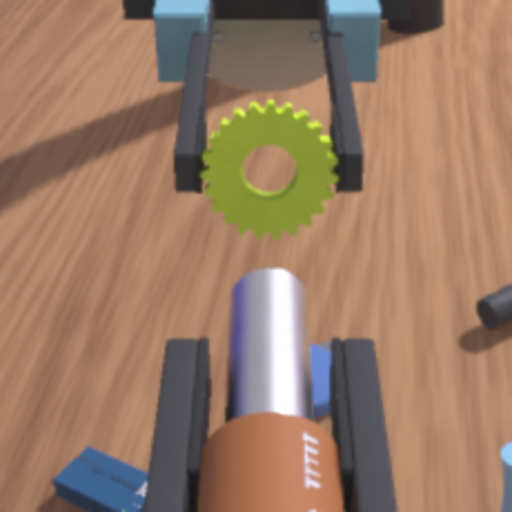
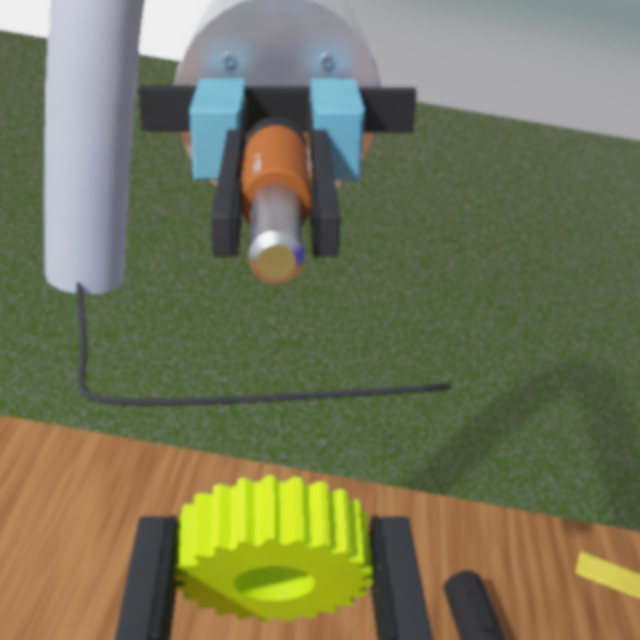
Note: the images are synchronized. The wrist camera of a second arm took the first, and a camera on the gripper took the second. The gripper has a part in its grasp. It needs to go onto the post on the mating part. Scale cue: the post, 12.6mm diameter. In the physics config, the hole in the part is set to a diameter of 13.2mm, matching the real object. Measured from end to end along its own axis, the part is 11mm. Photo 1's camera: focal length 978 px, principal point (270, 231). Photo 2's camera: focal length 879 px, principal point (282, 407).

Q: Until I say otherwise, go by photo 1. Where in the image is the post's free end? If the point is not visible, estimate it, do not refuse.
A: (268, 292)
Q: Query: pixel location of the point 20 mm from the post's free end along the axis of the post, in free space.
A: (267, 225)
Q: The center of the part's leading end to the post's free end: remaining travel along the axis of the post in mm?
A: 69.5 mm
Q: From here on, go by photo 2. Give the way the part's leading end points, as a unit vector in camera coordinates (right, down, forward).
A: [-0.02, -0.81, 0.58]
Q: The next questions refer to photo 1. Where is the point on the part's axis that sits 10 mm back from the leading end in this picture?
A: (268, 166)
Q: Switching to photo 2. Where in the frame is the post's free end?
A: (276, 261)
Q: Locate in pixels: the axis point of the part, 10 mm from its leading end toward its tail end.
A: (273, 580)
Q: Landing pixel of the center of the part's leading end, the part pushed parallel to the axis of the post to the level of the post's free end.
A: (273, 331)
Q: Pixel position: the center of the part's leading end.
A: (273, 525)
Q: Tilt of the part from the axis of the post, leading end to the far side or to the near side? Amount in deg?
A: 21° to the near side
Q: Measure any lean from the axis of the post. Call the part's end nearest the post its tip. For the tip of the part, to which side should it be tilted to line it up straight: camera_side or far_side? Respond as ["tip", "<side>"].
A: ["tip", "far_side"]
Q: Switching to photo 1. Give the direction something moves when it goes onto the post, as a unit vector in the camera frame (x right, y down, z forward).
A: [0.01, 0.56, -0.83]
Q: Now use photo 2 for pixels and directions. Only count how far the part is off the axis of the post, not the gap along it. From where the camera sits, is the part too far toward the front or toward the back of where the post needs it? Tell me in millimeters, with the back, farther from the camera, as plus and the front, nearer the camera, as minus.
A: +17.9 mm
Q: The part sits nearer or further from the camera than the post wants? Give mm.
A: Further, 17.9 mm.
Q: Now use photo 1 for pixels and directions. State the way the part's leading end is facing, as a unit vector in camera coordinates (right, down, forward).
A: [0.02, 0.21, -0.98]
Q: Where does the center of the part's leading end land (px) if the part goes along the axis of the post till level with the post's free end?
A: (272, 373)
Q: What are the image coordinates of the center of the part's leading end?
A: (269, 172)
